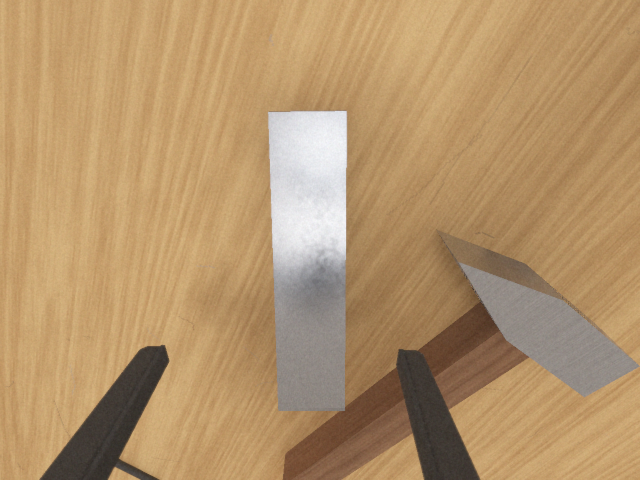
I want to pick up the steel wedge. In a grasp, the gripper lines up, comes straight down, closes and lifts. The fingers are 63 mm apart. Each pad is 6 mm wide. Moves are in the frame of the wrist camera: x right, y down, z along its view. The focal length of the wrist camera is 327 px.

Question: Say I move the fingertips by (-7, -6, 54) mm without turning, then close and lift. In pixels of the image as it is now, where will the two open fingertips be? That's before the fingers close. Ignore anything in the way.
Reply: (210, 297) and (353, 299)

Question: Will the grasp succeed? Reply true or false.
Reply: true
